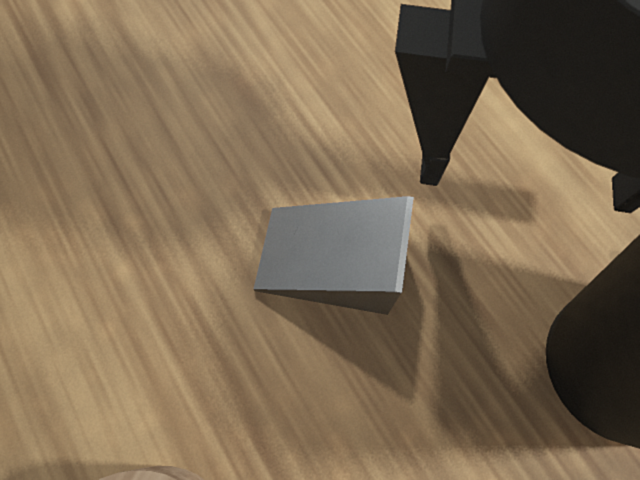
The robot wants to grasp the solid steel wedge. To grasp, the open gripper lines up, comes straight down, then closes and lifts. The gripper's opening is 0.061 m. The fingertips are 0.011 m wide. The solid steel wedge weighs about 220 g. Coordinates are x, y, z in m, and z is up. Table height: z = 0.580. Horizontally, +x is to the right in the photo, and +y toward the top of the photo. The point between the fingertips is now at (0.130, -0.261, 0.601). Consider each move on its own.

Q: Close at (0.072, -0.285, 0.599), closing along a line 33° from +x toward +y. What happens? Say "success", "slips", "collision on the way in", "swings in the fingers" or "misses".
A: slips

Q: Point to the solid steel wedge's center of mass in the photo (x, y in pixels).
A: (347, 254)

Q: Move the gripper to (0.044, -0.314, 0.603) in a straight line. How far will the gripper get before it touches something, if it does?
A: About 0.016 m
